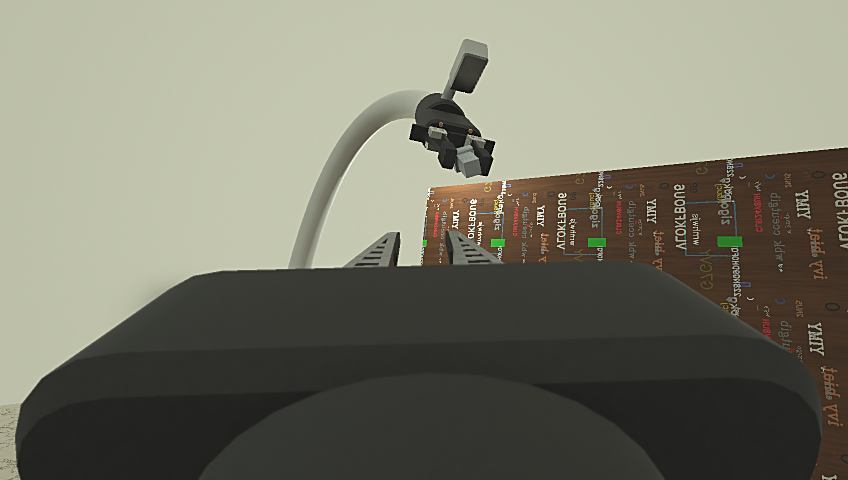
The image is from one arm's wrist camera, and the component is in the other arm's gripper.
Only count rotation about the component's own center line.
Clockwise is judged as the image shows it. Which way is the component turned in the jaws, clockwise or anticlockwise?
anticlockwise
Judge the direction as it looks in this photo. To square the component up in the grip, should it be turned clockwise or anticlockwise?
clockwise
